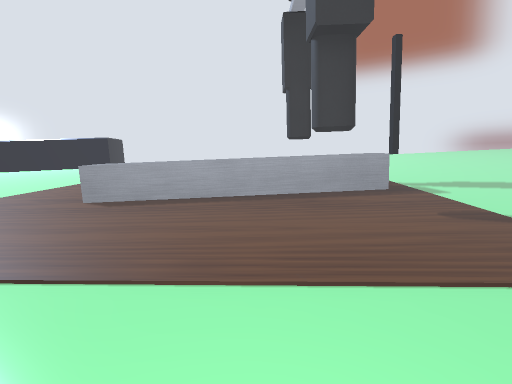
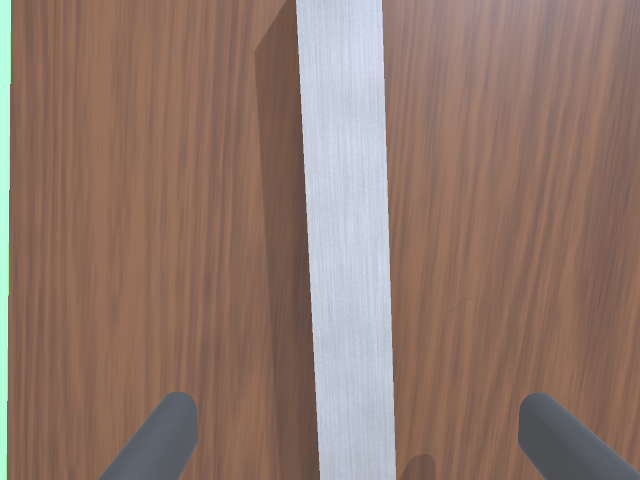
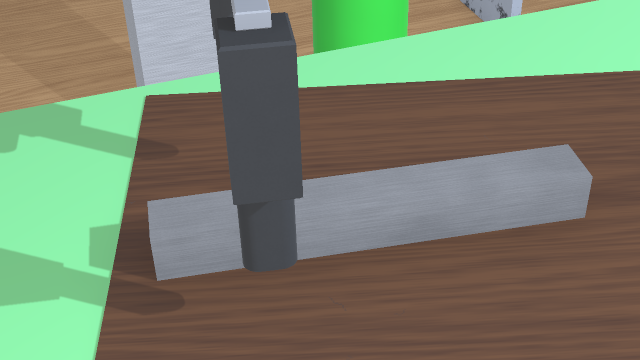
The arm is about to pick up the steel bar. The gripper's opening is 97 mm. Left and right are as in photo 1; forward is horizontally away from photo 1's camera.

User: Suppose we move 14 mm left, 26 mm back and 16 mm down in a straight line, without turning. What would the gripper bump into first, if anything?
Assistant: Nothing
